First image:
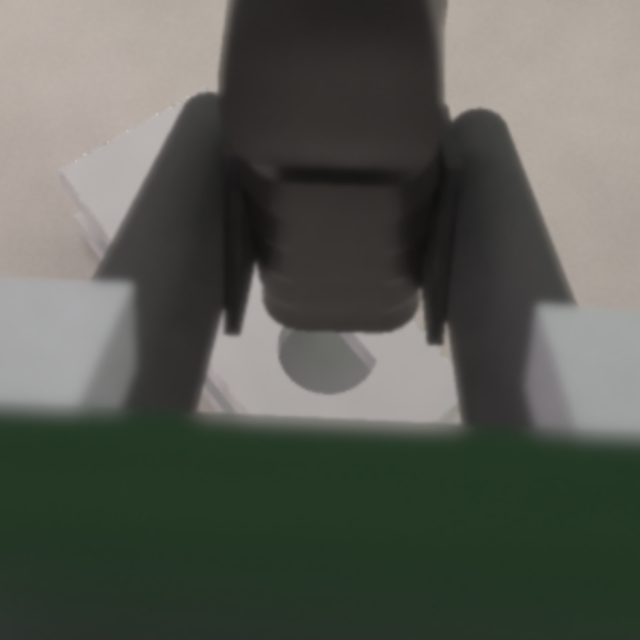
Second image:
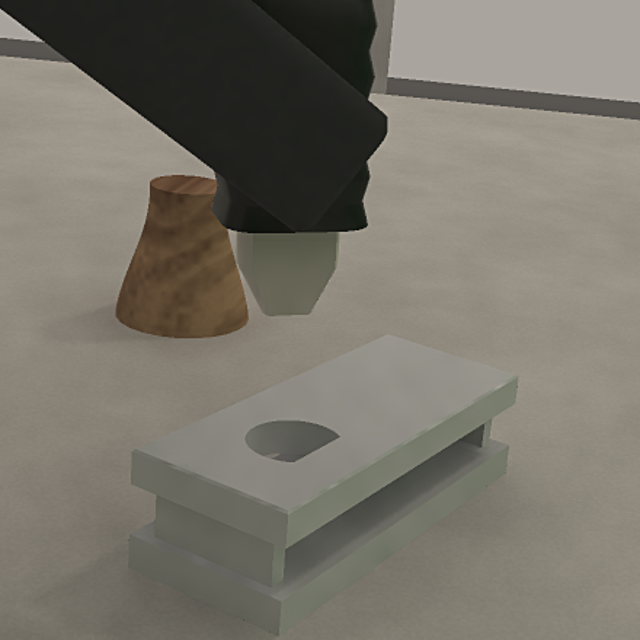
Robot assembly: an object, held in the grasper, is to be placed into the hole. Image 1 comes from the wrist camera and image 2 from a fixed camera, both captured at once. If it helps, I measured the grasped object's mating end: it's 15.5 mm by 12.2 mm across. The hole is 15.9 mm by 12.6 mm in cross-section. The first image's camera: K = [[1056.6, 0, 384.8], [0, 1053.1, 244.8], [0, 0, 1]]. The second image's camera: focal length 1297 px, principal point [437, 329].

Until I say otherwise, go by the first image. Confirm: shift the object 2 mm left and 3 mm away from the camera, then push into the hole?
Not yet. Swing the object's rear end 2.0° right, pivoting on its tip. Roll it 40.4° counterclockwise, as seen from its rear end. Then make that move, and push it straight in.
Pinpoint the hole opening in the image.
[328, 346]
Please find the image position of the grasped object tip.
[344, 301]
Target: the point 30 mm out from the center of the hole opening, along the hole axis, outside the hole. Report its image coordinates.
[332, 254]
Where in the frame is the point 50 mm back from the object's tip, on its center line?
[341, 81]
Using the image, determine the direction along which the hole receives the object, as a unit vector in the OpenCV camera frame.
[-0.06, 0.49, 0.87]
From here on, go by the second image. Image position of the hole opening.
[294, 440]
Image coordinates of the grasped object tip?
[286, 310]
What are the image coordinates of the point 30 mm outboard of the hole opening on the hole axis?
[308, 264]
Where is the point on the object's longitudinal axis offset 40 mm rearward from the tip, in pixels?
[293, 47]
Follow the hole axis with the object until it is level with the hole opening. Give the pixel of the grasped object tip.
[276, 447]
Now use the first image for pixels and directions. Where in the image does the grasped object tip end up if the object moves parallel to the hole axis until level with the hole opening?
[339, 367]
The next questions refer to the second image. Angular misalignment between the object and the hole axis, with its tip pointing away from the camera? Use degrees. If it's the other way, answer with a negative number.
-1.4
